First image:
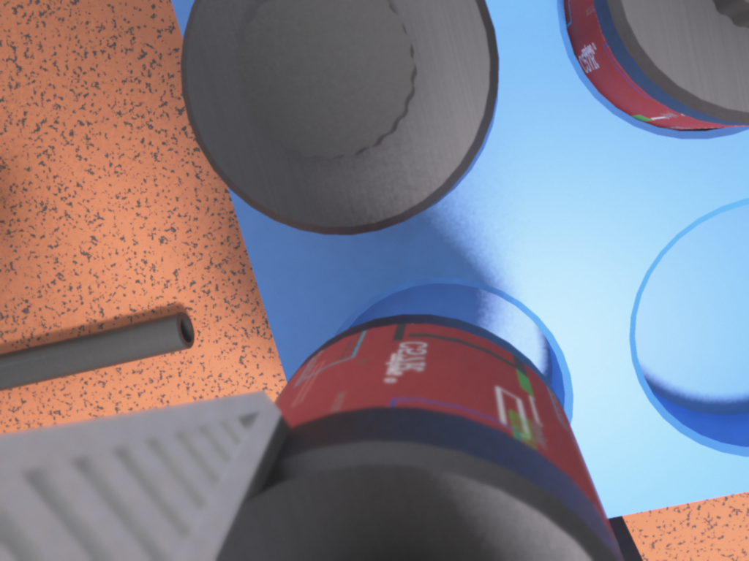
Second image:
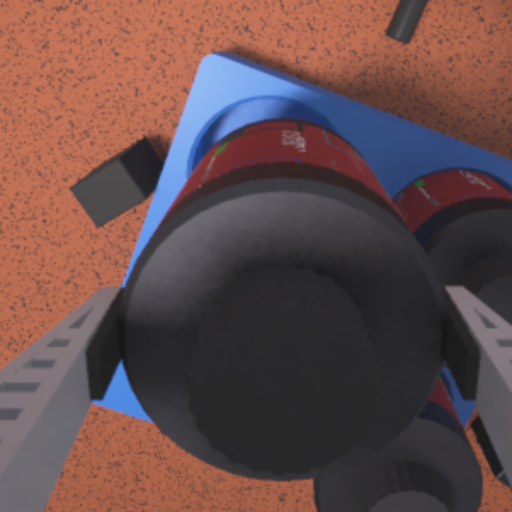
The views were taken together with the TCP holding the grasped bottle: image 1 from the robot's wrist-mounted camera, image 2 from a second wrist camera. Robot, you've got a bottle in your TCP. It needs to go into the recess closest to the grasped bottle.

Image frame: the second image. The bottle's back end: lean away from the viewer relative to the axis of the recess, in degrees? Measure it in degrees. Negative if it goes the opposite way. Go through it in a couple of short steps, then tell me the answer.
Leading end at (282, 212)
50 mm back along its center line: (282, 295)
If it were straight, that would be at (282, 298)
The difference has a component of 3.1 px toward the viewer
At about 3.97 px/mm, that's 3.1 / 3.97 = 0.8 mm
Its back end leans asin(0.8 / 50) = 1° that way, so its leading end points away from the viewer
Final answer: -1
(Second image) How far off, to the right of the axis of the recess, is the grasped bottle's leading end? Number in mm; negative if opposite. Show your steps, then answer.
Leading end at (282, 212), recess at (268, 176)
Gap along the axis ≈ 43.3 mm
Pushed straight in, it lands at (282, 172)
Its miss has a component of 13.6 px to the right
Scale that way ≈ 2.32 px/mm
Offset = 13.6 / 2.32 = 5.9 mm
Final answer: 5.9
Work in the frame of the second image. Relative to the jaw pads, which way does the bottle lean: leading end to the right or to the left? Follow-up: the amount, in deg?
0°
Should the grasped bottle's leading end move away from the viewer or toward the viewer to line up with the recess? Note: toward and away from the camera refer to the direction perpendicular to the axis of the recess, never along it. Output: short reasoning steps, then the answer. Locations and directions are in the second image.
The second image: leading end at (282, 212), recess at (268, 176)
The first image: leading end at (418, 457), recess at (443, 402)
Let g be the gap along the axis, d the offset away from the second image's camera, and s the offset to the right in the second image
s ≈ 5.9 mm
In the second image it looks 11.4 mm out along the axis: 0.32 g + 0.95 d - 0.04 s = 11.4
In the first image it looks 11.9 mm out along the axis: 0.35 g - 0.51 d - 0.78 s = 11.9
Solving: g = 43.6 mm, d = -2.4 mm
Final answer: Away
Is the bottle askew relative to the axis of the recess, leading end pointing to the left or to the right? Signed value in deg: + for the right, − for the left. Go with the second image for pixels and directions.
0
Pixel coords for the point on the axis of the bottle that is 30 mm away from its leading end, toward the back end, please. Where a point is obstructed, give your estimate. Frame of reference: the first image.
(410, 532)
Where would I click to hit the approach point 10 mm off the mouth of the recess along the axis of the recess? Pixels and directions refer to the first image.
(442, 416)
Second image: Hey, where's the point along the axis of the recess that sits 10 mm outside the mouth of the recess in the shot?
(268, 184)
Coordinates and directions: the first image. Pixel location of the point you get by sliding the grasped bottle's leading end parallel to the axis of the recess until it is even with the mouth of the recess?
(424, 389)
